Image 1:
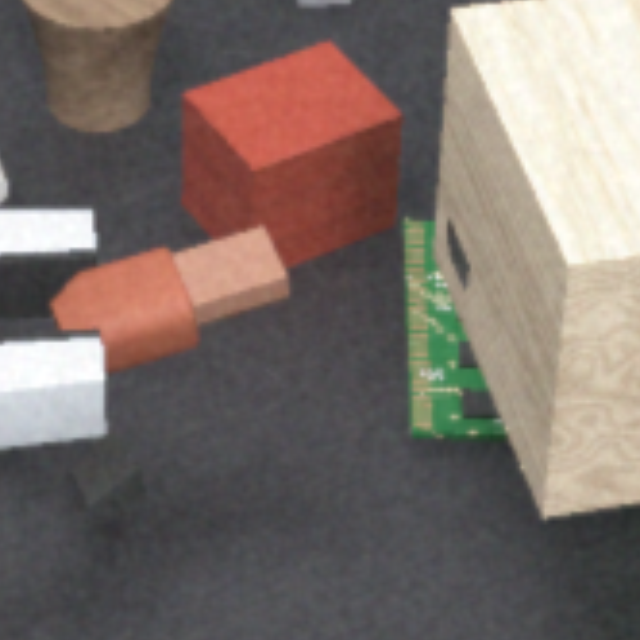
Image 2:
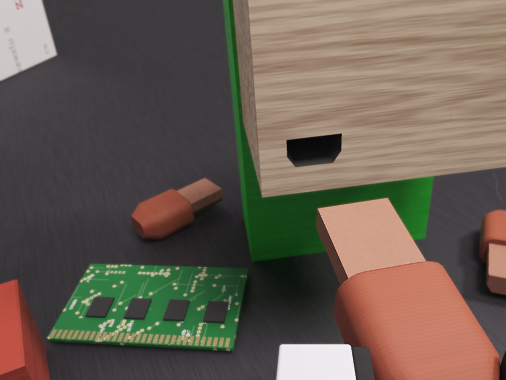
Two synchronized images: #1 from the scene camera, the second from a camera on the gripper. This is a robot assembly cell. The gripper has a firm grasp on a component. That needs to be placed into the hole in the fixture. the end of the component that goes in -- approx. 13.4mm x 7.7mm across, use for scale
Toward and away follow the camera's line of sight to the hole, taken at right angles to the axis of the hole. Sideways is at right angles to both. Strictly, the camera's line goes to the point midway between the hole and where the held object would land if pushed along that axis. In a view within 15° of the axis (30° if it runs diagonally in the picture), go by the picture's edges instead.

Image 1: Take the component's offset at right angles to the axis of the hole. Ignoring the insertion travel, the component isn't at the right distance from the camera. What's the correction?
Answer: Move it farther from the camera.
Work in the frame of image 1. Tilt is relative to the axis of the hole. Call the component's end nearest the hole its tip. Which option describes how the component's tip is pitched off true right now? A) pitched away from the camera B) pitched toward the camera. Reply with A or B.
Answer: B
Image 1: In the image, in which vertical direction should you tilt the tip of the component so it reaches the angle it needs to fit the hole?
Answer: Down
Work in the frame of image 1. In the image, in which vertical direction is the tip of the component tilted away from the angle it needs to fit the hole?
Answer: Up
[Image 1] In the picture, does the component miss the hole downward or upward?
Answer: It misses upward in the picture.
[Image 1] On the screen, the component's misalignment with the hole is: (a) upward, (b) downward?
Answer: (a) upward
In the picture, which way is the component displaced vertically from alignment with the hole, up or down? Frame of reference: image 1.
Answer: Up
